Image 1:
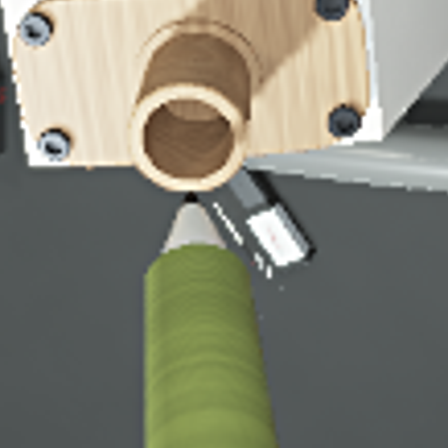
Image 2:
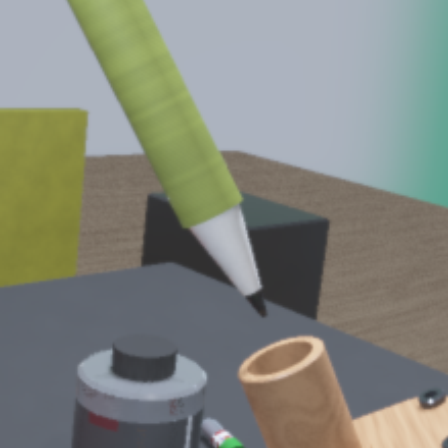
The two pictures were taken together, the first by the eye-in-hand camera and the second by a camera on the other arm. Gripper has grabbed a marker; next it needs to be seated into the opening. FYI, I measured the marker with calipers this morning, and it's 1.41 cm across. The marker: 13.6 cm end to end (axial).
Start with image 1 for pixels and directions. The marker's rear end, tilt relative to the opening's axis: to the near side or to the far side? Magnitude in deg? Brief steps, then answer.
Leading end at [190, 195]
50 mm back along its center line: [208, 399]
If it were straight, that would be at [162, 385]
The difference has a component of 9.3 px to the far side
At about 6.55 px/mm, that's 9.3 / 6.55 = 1.4 mm
Its rear end leans asin(1.4 / 50) = 2° that way, so its leading end points to the near side
Final answer: Far side, 2°

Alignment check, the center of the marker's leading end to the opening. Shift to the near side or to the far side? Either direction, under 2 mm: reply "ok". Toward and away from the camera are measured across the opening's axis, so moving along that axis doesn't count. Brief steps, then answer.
Image 1: leading end at [190, 195], opening at [187, 139]
Image 2: leading end at [264, 316], opening at [280, 357]
Let g be the gap along the axis, d the offset away from image 1's camera, and s the offset to the right in image 1
s ≈ 1.8 mm
In image 1 it looks 8.6 mm out along the axis: 0.42 g + 0.91 d - 0.01 s = 8.6
In image 2 it looks 9.6 mm out along the axis: 0.93 g + 0.34 d + 0.12 s = 9.6
Solving: g = 8.0 mm, d = 5.8 mm
Final answer: Near side

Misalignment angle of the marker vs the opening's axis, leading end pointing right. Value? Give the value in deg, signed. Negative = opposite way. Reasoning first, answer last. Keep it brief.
Leading end at [190, 195]
50 mm back along its center line: [208, 399]
If it were straight, that would be at [162, 385]
The difference has a component of 47.0 px right
At about 8.85 px/mm, that's 47.0 / 8.85 = 5.3 mm
Its rear end leans asin(5.3 / 50) = 6° that way, so its leading end points left
Final answer: -6
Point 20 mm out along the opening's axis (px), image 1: [178, 196]
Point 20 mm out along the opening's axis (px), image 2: [247, 274]
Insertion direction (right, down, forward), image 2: [0.34, 0.91, 0.24]
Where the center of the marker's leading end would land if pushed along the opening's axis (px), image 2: [277, 348]
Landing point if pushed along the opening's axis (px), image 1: [193, 173]
